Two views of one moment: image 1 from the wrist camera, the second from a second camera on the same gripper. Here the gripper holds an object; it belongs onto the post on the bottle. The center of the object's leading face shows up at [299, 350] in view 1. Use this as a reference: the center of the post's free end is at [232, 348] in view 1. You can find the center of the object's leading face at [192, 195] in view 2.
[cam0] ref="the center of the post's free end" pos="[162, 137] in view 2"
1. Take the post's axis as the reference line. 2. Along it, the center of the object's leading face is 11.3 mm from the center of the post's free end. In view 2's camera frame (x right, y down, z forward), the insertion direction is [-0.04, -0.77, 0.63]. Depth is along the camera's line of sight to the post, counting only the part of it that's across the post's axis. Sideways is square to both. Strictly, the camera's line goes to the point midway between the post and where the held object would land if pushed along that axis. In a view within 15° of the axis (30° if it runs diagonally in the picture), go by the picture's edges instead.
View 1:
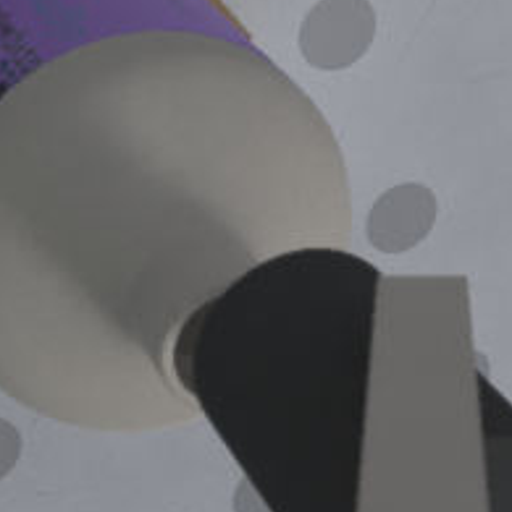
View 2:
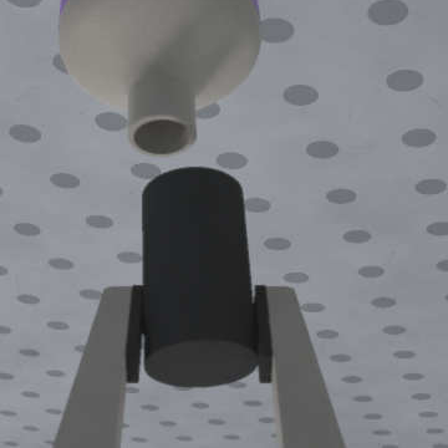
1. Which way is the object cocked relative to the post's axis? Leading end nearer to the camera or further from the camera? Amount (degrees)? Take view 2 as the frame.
1 degree nearer
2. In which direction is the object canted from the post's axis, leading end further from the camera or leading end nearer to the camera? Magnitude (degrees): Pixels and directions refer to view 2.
1 degree nearer
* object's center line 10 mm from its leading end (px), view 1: [348, 409]
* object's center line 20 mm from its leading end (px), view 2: [198, 300]
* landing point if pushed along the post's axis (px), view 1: [251, 289]
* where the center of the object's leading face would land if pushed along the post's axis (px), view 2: [190, 142]
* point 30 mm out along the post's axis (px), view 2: [165, 288]
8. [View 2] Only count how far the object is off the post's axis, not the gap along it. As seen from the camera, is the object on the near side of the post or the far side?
far
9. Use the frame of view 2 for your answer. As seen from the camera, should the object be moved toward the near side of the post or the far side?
near
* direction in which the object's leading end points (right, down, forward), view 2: [-0.05, -0.78, 0.62]
